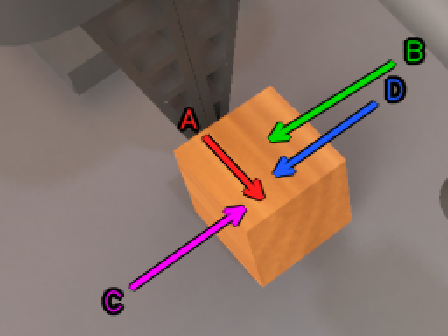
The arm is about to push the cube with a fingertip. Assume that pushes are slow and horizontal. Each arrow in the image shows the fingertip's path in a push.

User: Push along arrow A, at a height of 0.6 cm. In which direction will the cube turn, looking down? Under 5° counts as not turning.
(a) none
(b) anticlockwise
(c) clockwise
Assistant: a
